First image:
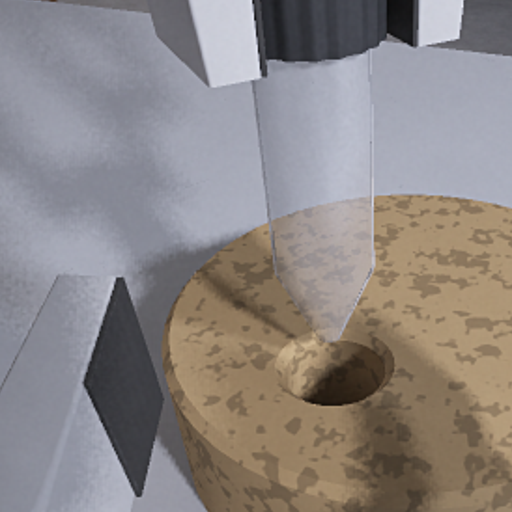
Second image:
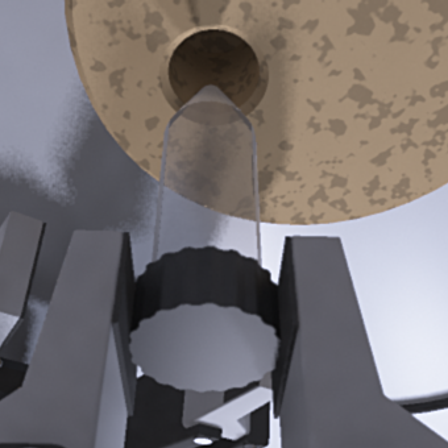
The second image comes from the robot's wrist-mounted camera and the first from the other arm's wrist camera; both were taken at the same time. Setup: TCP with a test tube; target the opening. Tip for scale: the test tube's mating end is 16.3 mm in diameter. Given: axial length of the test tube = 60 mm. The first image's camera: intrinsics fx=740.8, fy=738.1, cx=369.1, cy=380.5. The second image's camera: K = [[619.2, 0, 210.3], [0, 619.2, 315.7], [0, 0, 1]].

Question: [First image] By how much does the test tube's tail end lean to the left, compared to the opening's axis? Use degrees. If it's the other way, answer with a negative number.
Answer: 0
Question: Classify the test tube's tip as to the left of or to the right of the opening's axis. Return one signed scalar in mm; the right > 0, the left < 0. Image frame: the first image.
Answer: -0.7
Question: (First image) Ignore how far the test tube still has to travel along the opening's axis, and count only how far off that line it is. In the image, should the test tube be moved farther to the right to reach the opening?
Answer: Yes
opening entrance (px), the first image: (334, 364)
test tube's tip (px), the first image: (328, 335)
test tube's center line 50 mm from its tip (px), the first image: (309, 36)
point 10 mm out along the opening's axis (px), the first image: (331, 320)
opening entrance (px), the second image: (213, 78)
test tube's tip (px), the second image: (210, 94)
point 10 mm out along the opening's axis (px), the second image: (213, 107)
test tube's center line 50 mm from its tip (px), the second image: (206, 295)
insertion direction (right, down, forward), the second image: [0.01, -0.79, 0.62]
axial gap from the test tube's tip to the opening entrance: 6.5 mm
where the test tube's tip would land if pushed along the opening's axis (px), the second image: (211, 76)
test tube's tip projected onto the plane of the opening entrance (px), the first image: (330, 363)
